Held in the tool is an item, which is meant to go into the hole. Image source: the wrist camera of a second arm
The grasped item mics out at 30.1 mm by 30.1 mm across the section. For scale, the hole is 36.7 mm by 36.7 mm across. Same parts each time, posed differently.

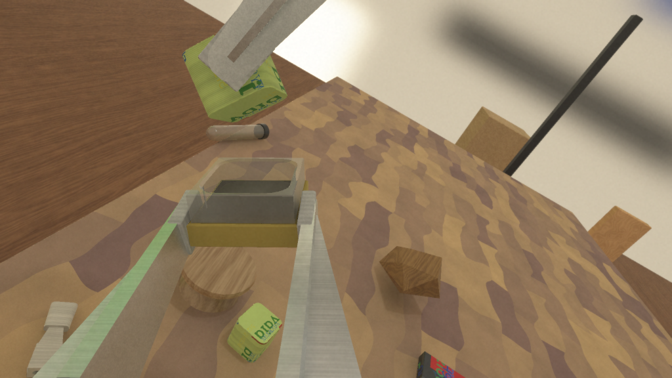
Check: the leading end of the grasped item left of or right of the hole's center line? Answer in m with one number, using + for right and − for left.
+0.0026
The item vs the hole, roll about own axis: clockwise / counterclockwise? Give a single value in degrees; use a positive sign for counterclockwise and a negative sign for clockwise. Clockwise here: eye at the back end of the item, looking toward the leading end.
-4
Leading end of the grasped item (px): [250, 106]
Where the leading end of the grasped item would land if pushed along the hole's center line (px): [256, 166]

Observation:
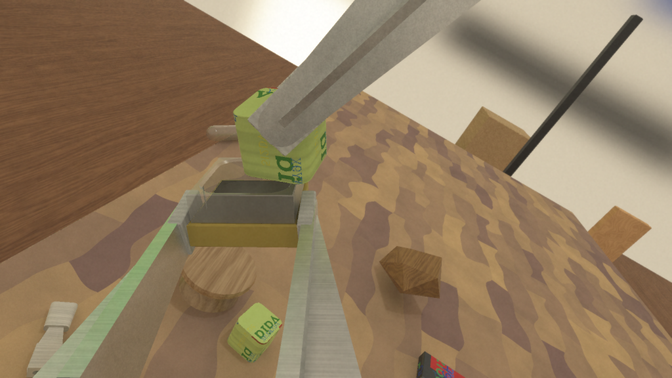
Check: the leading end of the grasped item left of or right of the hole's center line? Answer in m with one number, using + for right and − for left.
+0.0158
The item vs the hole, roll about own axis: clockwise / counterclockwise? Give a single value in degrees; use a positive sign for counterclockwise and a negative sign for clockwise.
-16
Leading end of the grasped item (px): [286, 161]
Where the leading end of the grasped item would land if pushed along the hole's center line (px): [287, 173]

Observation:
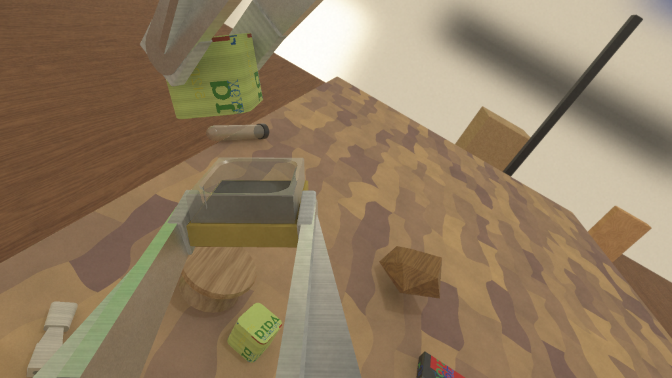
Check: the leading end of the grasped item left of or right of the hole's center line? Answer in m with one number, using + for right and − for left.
-0.0087
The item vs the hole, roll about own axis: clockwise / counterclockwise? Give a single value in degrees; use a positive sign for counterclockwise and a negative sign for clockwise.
0
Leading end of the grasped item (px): [222, 108]
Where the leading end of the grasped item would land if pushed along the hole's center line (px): [231, 173]

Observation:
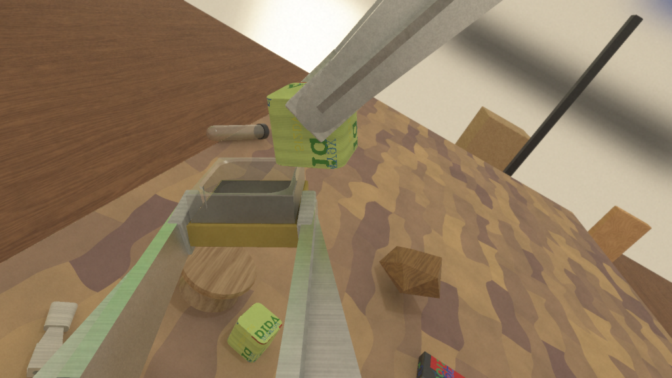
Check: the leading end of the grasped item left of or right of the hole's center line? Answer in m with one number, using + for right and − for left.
+0.0296
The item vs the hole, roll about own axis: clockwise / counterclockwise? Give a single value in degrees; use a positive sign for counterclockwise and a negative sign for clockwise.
-15
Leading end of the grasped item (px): [318, 153]
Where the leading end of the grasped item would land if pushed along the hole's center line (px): [318, 174]

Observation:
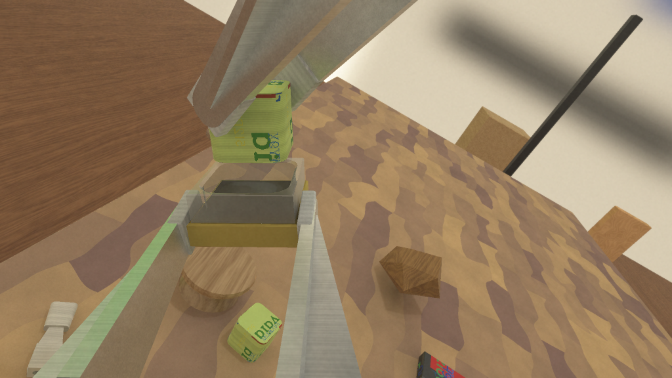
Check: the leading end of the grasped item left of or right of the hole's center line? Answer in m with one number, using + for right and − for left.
+0.0029
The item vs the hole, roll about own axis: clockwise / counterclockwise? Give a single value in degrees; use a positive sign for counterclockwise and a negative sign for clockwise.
0
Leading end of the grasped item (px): [255, 150]
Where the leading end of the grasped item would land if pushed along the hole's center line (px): [258, 174]
